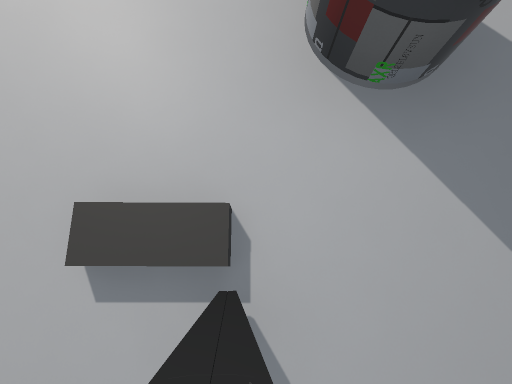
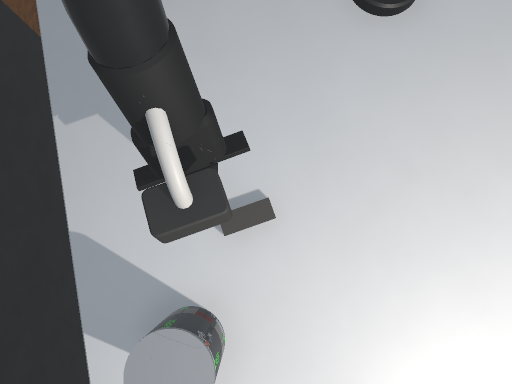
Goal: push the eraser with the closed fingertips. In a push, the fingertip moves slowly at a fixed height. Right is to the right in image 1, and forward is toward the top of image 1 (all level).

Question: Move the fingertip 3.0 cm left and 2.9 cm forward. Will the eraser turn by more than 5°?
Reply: Yes

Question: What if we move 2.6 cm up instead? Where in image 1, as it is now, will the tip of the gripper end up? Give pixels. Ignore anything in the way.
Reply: [221, 319]

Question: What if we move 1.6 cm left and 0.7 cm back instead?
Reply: [186, 326]
